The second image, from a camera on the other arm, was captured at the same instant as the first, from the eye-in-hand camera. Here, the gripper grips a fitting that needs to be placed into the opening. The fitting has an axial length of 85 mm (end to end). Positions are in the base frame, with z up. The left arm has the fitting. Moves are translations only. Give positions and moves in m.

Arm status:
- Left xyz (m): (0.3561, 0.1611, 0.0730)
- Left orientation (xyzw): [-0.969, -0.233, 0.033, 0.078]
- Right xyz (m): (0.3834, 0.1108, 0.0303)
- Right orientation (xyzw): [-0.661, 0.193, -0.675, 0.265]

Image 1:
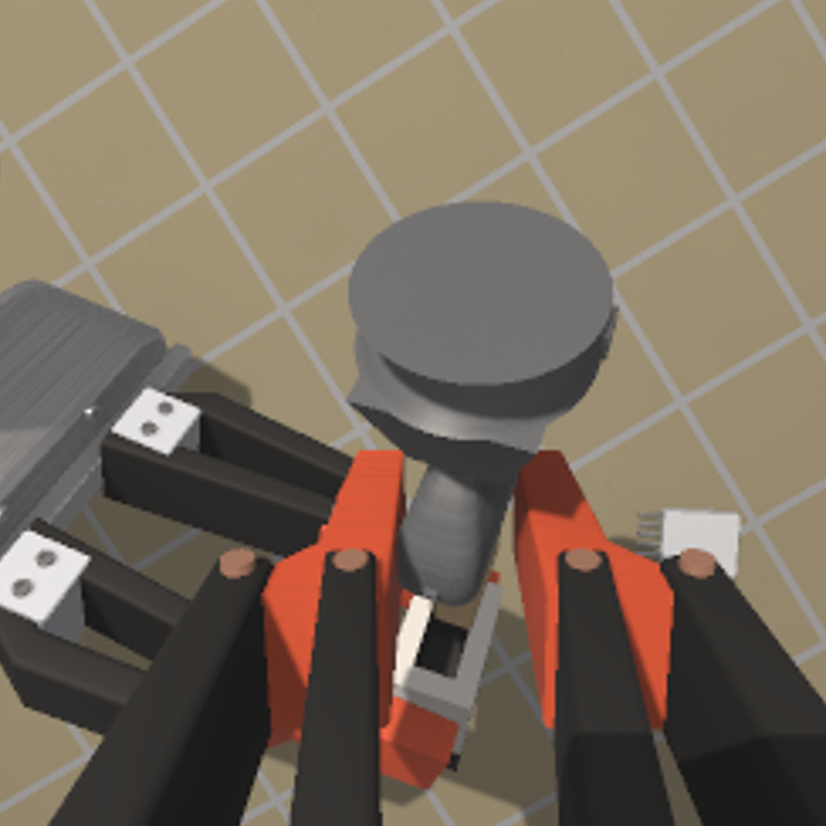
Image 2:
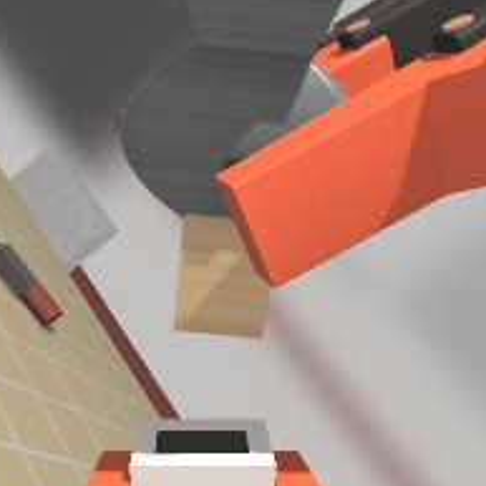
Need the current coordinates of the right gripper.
(0.3834, 0.1108, 0.0303)
